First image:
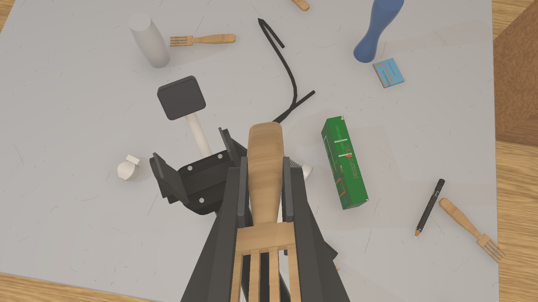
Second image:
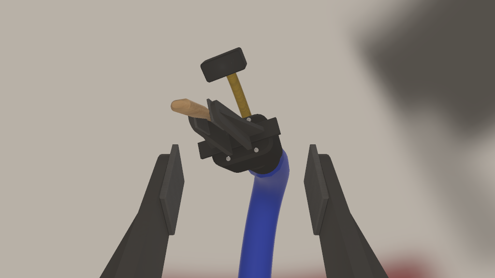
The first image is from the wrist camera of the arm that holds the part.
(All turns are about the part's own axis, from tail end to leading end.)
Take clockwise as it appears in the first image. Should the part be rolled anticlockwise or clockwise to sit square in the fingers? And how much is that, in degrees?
clockwise, 11°
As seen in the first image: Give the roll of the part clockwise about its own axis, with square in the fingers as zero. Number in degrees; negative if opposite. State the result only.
-11
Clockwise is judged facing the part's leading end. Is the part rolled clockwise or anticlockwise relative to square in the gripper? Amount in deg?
clockwise, 11°
